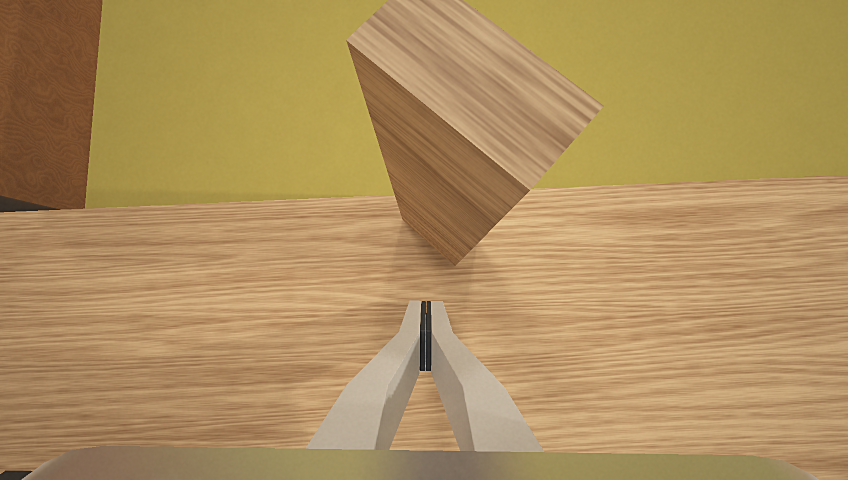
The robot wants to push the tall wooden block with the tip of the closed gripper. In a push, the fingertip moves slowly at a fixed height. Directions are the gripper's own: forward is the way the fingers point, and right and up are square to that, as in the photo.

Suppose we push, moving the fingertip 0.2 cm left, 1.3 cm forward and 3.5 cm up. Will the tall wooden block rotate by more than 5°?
Yes.

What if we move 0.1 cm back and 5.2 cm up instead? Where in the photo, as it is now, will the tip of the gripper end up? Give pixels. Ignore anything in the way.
[427, 190]

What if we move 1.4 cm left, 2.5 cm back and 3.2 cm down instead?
[384, 432]
